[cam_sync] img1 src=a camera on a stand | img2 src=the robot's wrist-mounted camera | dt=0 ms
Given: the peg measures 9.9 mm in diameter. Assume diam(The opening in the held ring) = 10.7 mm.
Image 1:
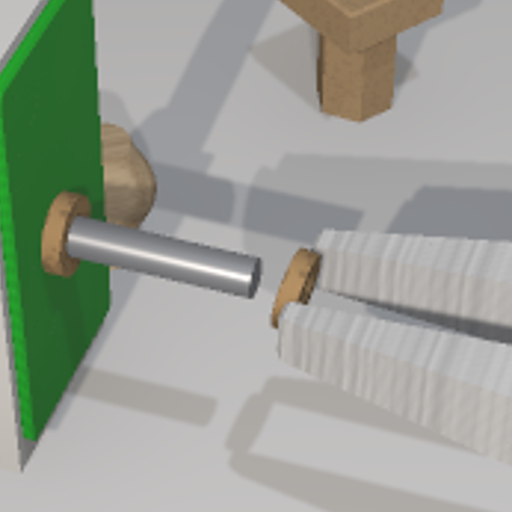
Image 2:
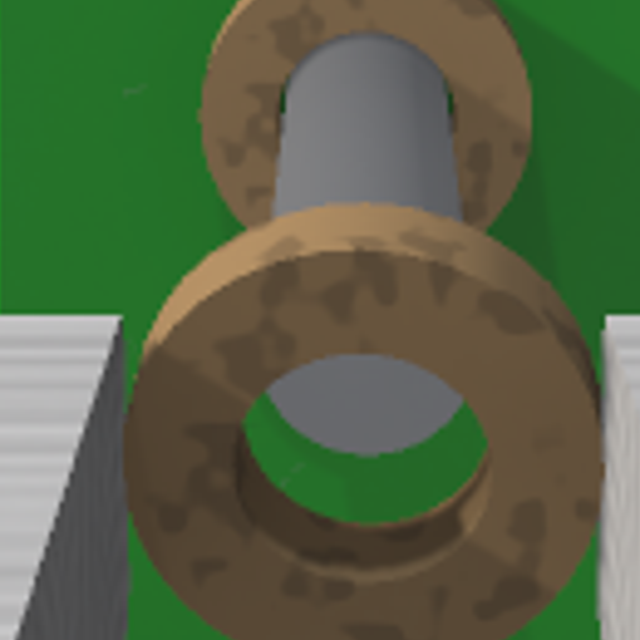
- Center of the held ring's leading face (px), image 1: (286, 286)
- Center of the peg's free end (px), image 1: (255, 278)
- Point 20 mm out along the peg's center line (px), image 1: (336, 297)
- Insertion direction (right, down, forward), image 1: [-0.95, -0.25, 0.19]
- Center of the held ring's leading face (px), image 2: (367, 414)
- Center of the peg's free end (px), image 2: (367, 351)
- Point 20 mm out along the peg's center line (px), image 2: (368, 509)
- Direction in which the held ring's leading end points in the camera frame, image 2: [0.05, -0.39, 0.92]
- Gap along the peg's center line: 7.6 mm
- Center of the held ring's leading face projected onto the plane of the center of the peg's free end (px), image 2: (367, 359)
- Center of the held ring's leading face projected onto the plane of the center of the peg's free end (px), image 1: (255, 279)
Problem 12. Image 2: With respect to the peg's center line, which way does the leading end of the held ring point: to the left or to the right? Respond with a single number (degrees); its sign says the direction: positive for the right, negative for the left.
+3
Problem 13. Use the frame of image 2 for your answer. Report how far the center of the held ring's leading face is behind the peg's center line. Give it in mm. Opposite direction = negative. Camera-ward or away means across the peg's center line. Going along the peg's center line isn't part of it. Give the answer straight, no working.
+0.4
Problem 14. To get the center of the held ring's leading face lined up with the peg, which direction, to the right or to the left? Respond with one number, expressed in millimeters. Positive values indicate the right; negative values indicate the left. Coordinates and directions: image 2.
0.0
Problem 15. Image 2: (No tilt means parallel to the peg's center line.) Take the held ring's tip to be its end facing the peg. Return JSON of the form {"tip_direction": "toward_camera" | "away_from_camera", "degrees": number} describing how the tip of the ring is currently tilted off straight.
{"tip_direction": "toward_camera", "degrees": 9}
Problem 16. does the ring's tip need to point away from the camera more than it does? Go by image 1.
yes
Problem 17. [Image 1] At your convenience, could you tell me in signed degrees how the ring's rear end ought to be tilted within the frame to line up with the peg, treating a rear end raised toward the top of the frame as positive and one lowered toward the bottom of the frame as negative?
+8°
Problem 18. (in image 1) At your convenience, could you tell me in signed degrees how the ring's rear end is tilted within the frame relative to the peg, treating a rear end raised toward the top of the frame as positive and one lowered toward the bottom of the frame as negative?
-8°
